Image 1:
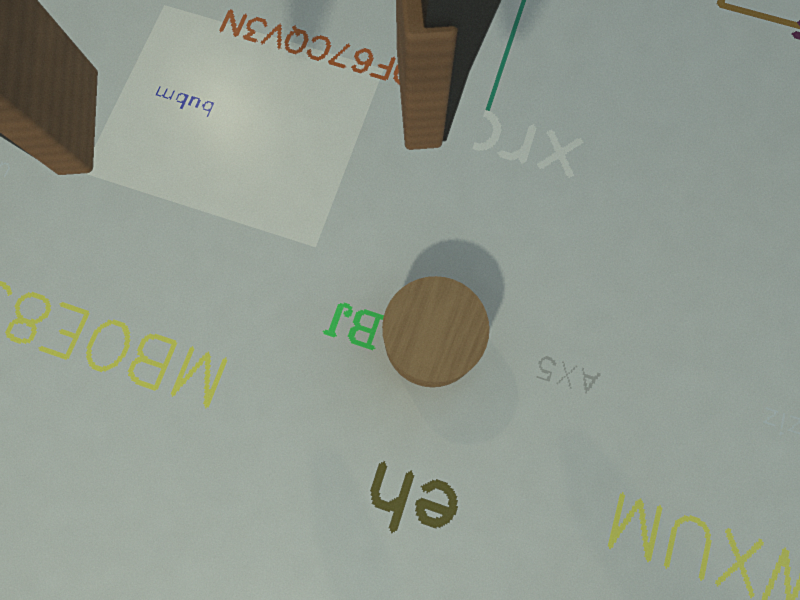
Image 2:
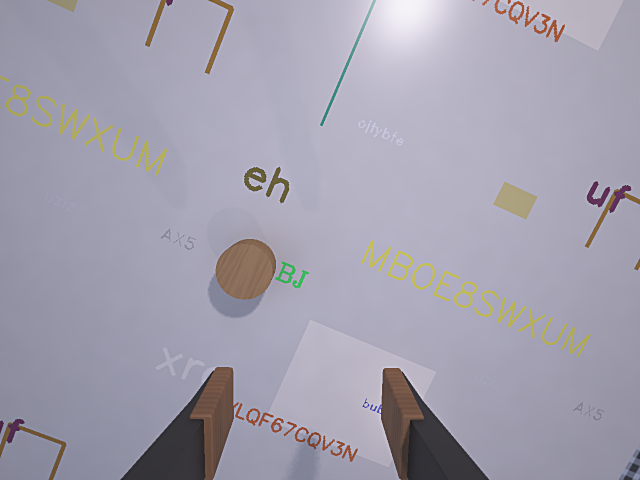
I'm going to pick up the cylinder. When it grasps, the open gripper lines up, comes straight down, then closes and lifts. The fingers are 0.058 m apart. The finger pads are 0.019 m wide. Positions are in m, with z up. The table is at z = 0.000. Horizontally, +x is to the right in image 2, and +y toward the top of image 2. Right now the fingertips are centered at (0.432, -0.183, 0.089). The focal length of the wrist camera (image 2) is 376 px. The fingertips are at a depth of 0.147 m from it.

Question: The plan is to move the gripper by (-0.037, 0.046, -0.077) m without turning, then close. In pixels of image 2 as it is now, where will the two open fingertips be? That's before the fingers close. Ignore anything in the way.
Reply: (193, 248) and (294, 249)

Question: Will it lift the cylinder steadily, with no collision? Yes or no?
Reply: Yes

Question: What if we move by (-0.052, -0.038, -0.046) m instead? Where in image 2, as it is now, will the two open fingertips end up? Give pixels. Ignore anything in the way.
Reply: (153, 414) and (264, 414)

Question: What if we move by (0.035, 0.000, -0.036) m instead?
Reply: (320, 353) and (438, 353)
